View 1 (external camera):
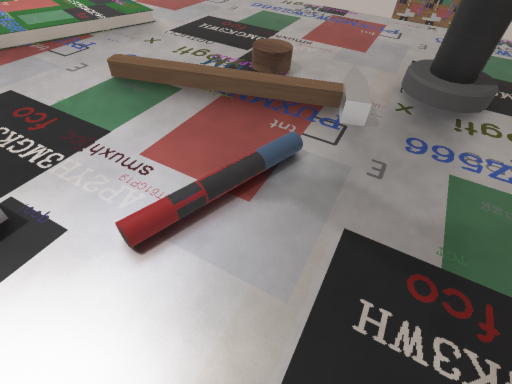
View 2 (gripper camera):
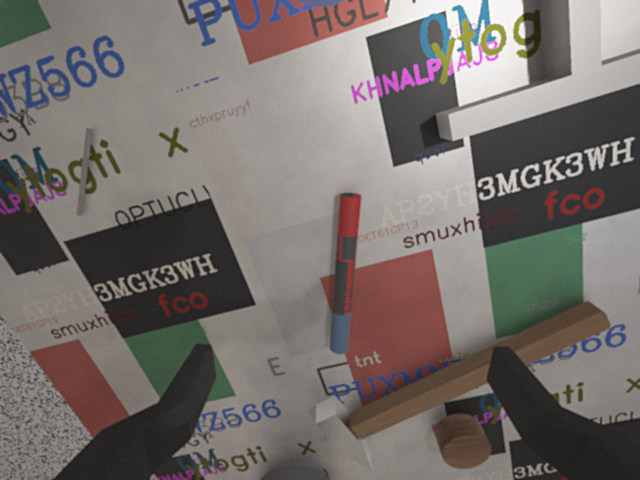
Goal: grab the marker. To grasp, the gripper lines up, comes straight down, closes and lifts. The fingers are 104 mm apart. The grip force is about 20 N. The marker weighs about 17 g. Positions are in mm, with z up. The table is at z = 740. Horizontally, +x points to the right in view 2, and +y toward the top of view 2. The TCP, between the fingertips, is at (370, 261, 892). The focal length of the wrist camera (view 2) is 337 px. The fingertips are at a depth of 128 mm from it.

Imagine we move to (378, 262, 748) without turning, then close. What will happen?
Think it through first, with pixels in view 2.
Open fingertips: (281, 231) and (416, 231)
Their height above the table: 8 mm
Way in: clear.
The fingers overlap it by 8 mm from their tips.
Width at the pads: 16 mm
Once gripped, the pads press on it head-on.
Weight: about 17 g
Center of mass: (344, 279), 42 mm horizontally from the middle of where it's gripped
The pads can hold that.
Answer: It's held firmly, and lifts cleanly.
